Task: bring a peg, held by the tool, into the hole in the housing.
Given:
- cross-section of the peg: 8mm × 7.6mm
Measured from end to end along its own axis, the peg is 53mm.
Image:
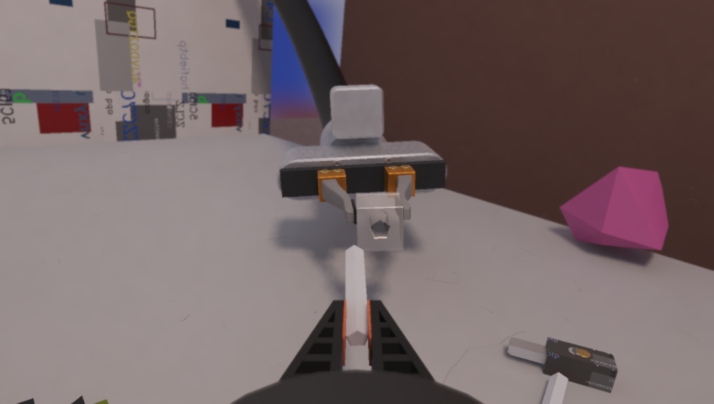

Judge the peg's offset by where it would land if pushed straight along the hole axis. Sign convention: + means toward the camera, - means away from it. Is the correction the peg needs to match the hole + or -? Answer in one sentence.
The correction is +.
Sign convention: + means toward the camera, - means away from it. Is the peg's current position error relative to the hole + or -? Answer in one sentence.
The error is -.
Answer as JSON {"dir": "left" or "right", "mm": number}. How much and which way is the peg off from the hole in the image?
{"dir": "left", "mm": 12.4}
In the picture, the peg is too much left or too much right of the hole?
Too much left
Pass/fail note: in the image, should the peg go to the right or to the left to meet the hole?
To the right
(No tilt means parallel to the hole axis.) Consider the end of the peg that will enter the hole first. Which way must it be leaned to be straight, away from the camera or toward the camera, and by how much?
Away from the camera, 7.6°
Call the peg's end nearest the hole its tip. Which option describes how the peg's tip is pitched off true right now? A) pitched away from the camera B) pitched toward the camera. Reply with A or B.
B
